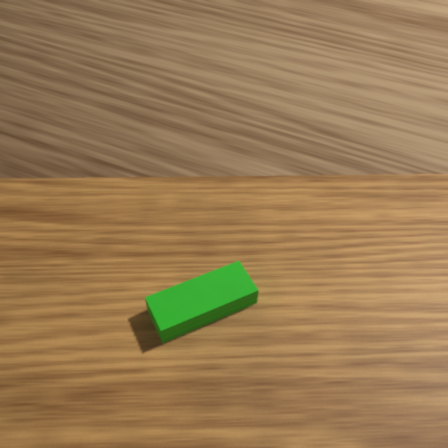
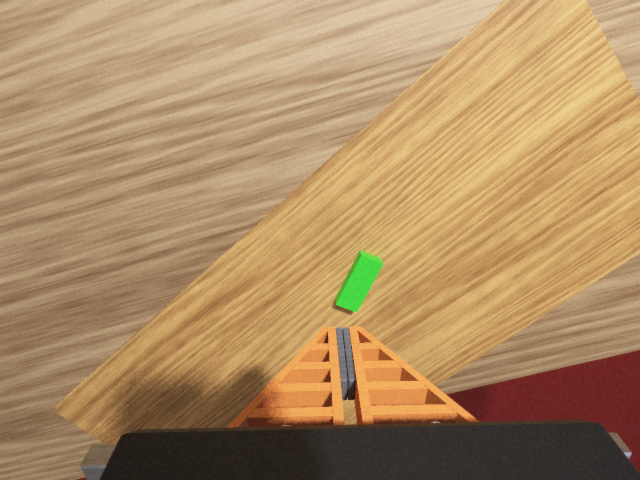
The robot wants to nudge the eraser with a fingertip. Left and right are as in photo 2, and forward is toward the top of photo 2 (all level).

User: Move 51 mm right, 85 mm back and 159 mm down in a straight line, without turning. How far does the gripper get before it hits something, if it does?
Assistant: All the way
